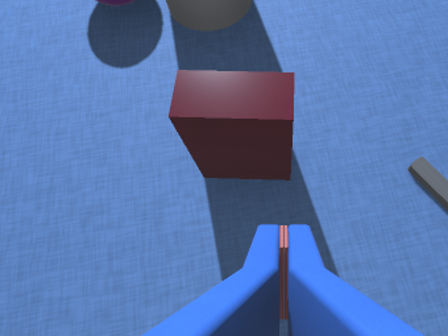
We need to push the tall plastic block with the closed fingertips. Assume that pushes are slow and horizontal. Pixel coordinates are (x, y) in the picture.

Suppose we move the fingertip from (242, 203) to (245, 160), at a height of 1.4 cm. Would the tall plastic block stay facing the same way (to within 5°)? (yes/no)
yes
